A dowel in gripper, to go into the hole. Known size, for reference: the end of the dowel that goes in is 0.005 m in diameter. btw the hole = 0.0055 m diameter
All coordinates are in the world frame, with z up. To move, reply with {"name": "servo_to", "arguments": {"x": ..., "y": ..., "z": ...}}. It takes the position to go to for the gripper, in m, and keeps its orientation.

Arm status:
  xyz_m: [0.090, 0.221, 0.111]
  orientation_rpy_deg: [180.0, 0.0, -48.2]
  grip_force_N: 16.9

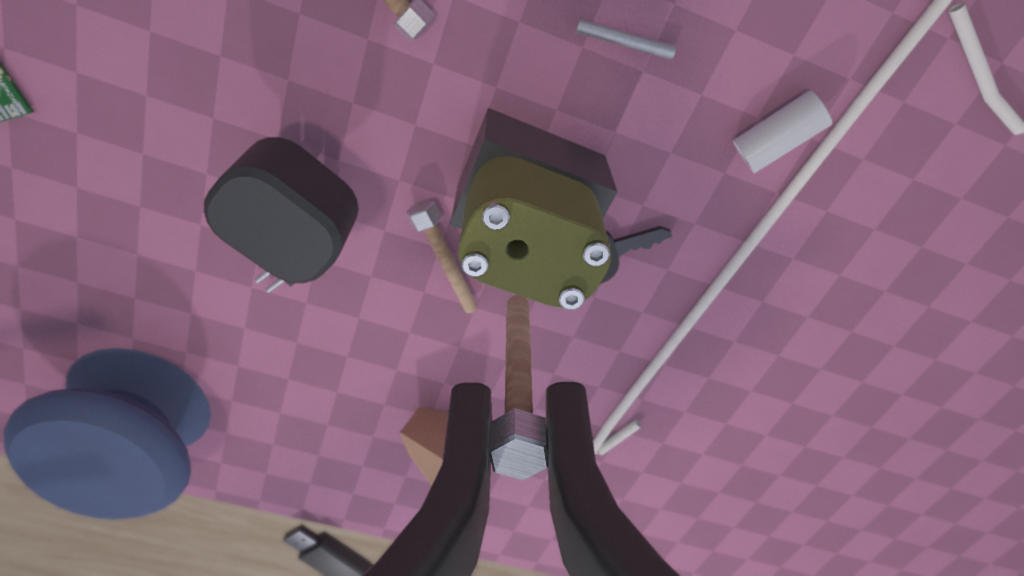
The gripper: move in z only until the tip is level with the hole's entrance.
{"name": "servo_to", "arguments": {"x": 0.090, "y": 0.221, "z": 0.088}}
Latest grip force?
16.9 N
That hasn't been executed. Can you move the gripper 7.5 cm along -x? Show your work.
Now at [0.090, 0.221, 0.111]
Move by [-0.075, 0.000, 0.000]
x: 0.090 - 0.075 = 0.015
y: 0.221 + 0.000 = 0.221
z: 0.111 + 0.000 = 0.111
Answer: {"name": "servo_to", "arguments": {"x": 0.015, "y": 0.221, "z": 0.111}}
